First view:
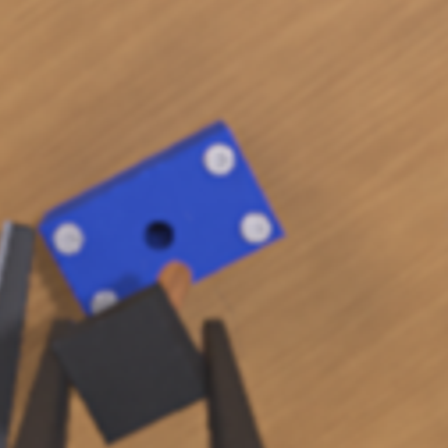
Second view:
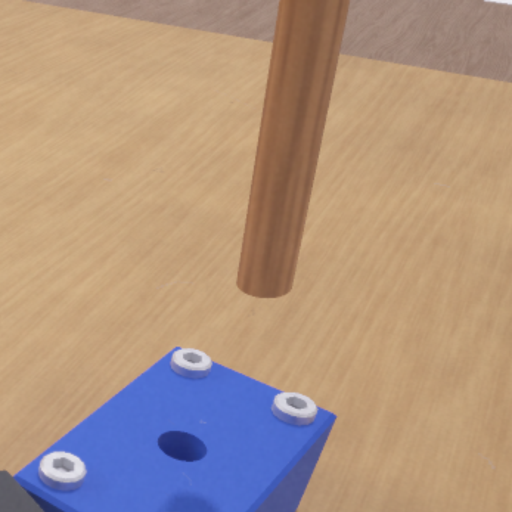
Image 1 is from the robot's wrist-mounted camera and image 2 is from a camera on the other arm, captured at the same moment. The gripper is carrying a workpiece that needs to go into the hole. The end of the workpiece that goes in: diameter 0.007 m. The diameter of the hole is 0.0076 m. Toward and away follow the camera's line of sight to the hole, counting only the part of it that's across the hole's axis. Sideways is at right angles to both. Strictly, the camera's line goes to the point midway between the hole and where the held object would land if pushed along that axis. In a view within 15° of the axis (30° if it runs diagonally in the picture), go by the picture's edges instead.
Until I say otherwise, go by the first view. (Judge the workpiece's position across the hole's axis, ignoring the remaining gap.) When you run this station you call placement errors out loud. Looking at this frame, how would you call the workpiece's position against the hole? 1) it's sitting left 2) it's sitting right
2
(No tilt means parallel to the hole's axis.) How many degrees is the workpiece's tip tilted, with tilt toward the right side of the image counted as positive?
9°
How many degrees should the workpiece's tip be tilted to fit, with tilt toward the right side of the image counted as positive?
-9°
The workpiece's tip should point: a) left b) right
a
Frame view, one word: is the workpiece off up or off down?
down
